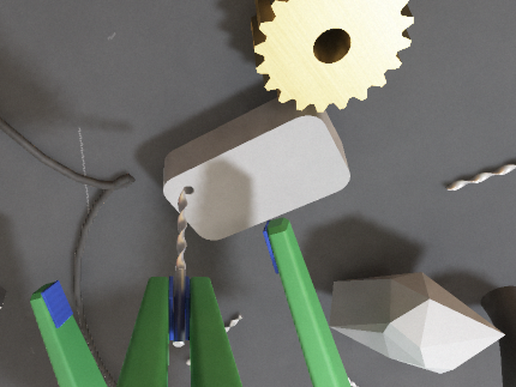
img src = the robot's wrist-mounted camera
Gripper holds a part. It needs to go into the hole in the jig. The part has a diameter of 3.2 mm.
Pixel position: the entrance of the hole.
(188, 190)
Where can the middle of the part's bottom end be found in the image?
(183, 193)
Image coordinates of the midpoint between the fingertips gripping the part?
(179, 295)
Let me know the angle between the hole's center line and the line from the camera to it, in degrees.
42.7°
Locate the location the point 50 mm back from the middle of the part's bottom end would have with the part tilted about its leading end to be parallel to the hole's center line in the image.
(181, 324)
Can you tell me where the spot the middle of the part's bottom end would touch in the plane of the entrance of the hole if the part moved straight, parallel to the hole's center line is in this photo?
(183, 170)
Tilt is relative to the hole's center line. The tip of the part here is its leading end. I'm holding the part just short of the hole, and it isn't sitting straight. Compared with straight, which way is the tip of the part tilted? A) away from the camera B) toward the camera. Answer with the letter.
B
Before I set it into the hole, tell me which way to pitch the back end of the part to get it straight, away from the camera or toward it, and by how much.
Toward the camera by 6.6°
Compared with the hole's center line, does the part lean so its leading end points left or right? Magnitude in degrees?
Right, 0.9°
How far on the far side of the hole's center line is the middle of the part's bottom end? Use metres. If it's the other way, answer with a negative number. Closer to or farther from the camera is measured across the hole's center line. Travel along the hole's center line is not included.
-0.0091
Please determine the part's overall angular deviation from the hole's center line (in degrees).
6.6°
